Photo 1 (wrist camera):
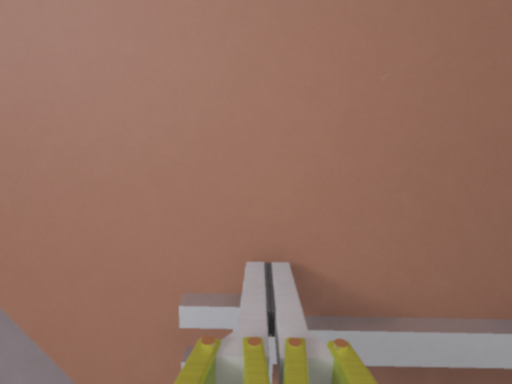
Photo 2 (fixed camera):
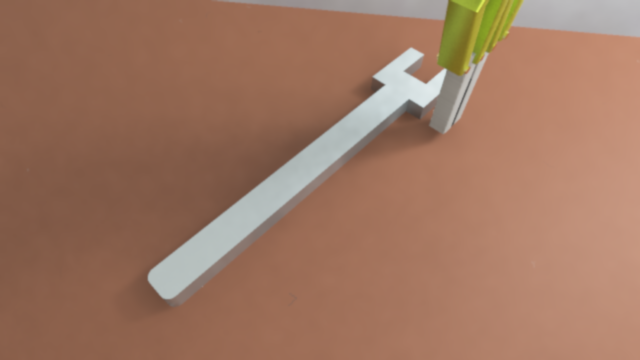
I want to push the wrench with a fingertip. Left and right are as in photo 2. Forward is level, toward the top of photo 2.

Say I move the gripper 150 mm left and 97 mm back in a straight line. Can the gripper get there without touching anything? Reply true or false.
false
